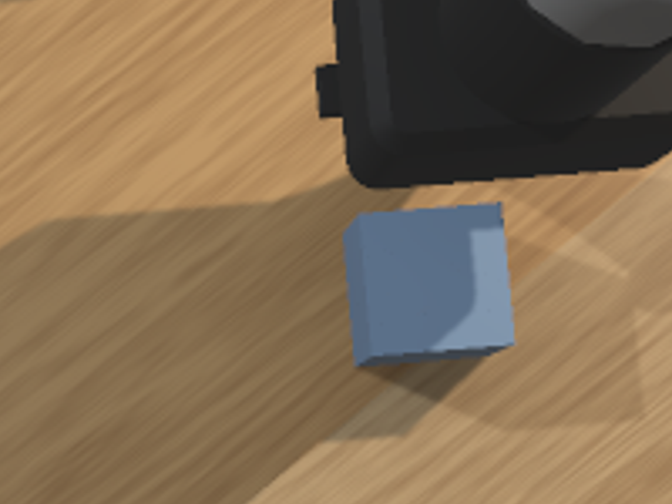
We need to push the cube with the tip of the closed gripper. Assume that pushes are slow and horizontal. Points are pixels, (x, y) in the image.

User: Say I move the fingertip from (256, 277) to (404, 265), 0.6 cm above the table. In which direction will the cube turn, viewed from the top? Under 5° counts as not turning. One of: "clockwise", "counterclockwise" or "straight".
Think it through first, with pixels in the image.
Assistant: In the image, it goes mostly right.
The center of mass is at (425, 287). Projected to the push's height, it's at (418, 292).
The push's line passes above the center of mass.
Pushing right, above the center of mass, turns it clockwise.
Answer: clockwise
